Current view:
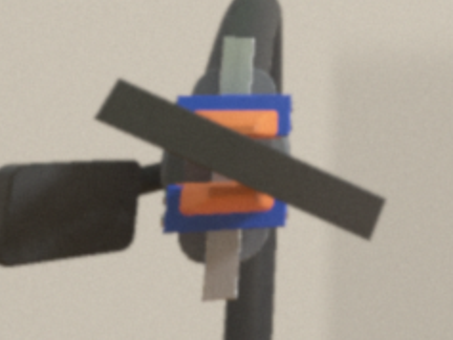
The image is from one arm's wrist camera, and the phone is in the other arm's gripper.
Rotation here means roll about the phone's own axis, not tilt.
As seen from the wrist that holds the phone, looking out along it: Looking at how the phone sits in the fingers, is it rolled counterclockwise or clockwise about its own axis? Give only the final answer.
Counterclockwise
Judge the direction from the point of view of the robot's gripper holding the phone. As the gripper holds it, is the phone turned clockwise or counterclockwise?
Counterclockwise
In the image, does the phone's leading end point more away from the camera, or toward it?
Toward
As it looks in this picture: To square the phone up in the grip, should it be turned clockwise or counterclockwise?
Counterclockwise
